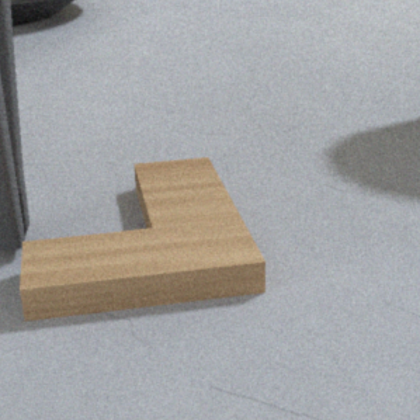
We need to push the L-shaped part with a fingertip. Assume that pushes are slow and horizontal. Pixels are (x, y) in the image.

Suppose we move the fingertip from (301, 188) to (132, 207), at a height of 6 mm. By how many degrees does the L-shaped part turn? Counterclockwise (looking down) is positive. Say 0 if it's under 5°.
31
